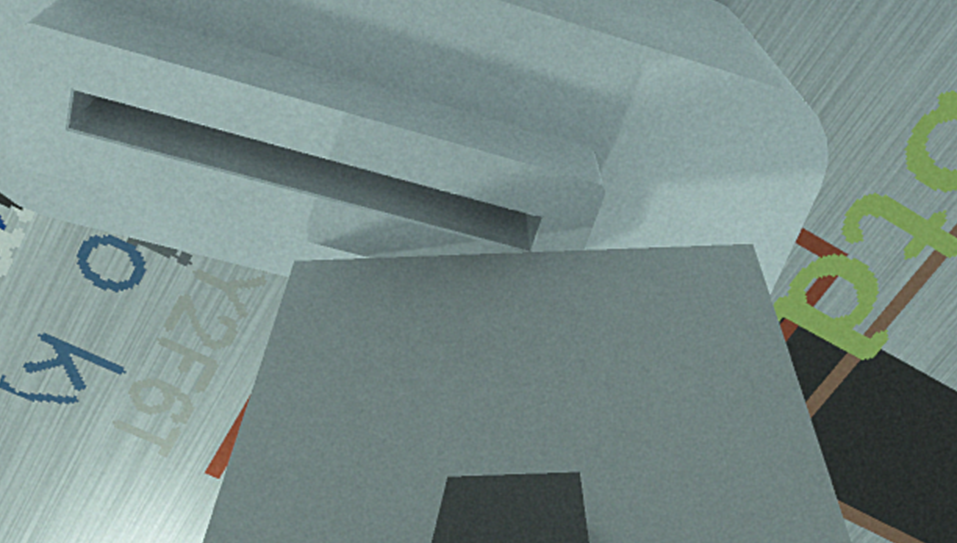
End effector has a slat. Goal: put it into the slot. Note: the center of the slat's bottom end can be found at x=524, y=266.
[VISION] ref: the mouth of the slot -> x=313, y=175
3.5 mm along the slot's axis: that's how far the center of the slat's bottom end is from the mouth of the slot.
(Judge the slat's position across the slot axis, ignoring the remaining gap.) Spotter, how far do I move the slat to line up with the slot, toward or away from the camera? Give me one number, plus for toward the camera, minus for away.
+8 mm
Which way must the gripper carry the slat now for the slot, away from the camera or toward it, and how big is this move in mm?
Toward the camera, 8 mm.
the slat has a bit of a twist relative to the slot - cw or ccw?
ccw
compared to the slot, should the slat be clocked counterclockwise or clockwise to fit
clockwise
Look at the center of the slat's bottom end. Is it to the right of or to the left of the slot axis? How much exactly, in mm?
26 mm right
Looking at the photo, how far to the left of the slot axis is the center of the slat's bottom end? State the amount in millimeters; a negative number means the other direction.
-26
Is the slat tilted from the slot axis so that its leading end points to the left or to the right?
Right
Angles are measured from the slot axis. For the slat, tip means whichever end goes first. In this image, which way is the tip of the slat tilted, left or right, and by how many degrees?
Right, 2 degrees
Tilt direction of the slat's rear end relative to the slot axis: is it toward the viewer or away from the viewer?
Away
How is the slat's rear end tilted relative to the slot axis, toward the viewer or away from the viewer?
Away
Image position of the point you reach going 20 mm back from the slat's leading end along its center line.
x=524, y=367
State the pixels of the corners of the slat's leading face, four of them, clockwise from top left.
x=294, y=259, x=752, y=242, x=750, y=273, x=300, y=290
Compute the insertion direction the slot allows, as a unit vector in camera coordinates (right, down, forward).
[-0.07, -0.47, 0.88]
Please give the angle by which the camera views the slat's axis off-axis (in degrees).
32
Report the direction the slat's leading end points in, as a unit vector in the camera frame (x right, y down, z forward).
[-0.02, -0.54, 0.84]
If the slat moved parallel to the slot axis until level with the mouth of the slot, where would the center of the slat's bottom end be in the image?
x=522, y=253
